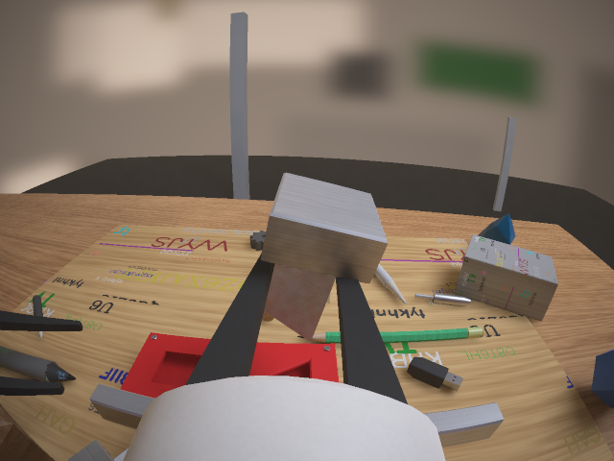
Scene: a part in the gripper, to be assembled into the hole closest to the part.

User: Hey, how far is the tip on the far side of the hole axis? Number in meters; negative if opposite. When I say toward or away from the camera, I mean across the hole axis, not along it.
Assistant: 0.000
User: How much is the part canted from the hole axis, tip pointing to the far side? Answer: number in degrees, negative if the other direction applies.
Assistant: 7
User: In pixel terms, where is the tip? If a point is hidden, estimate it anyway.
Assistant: [294, 317]
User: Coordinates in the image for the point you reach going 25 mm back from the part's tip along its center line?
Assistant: [306, 278]
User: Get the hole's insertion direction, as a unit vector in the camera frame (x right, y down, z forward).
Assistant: [-0.02, 0.92, 0.40]
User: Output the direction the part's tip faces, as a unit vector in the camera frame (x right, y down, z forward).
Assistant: [-0.24, 0.84, 0.49]
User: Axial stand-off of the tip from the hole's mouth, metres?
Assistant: 0.047 m
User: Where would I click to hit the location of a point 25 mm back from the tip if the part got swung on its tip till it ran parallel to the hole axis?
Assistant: [293, 273]
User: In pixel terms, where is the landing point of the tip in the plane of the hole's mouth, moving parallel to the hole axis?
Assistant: [294, 378]
